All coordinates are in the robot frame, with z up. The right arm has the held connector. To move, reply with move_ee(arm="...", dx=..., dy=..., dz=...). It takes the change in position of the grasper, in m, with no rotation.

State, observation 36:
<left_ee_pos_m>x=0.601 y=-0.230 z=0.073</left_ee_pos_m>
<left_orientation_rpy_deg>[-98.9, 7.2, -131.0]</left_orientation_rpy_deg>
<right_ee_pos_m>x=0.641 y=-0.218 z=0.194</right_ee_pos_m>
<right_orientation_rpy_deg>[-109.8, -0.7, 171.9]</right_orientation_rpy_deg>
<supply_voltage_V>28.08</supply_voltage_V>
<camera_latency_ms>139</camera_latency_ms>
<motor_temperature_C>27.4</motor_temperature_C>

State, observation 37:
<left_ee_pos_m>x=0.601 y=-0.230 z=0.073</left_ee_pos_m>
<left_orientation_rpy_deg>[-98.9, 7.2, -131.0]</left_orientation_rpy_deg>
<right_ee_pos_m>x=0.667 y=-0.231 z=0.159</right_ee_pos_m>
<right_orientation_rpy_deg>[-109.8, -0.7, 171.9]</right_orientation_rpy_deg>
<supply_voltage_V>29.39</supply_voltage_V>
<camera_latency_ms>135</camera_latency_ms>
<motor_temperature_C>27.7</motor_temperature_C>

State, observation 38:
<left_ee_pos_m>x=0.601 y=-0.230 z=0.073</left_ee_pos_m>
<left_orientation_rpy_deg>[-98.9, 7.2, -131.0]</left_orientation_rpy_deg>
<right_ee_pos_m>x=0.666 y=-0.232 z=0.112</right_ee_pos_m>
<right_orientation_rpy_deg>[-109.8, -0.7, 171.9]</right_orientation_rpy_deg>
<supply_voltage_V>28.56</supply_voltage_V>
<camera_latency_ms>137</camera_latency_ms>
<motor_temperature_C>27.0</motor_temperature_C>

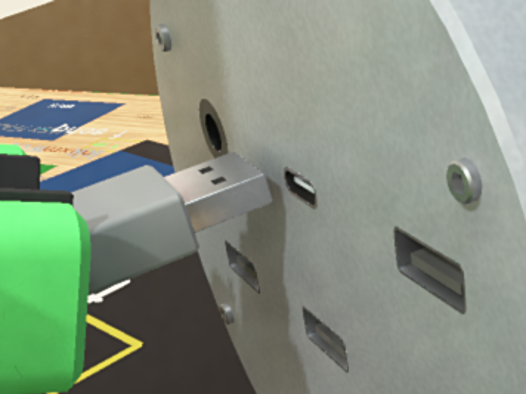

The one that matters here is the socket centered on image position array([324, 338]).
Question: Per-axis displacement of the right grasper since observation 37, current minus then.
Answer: x=-0.001 y=-0.001 z=-0.047
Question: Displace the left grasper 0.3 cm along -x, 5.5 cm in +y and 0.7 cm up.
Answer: move_ee(arm="left", dx=-0.003, dy=0.055, dz=0.007)
